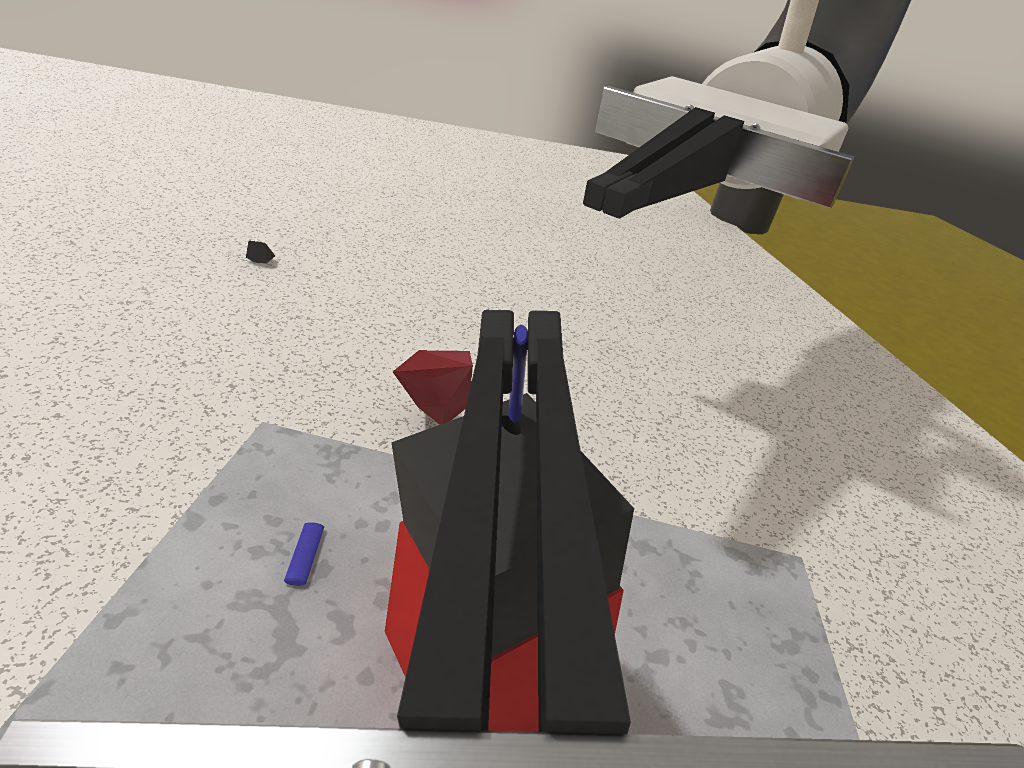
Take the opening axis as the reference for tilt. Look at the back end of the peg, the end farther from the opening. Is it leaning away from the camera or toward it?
Toward it
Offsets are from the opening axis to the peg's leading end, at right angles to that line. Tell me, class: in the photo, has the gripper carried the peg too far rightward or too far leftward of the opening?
It has carried it too far rightward.
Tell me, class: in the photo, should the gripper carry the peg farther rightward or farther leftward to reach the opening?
It should carry it farther leftward.
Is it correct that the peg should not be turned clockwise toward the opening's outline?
Yes
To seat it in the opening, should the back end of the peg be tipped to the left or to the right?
left
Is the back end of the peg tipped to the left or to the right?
right
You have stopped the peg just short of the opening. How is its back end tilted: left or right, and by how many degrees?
Right, 3°
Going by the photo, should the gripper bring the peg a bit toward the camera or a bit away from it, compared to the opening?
A bit toward the camera, 2.5 mm.
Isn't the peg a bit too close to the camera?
No
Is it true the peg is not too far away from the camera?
No
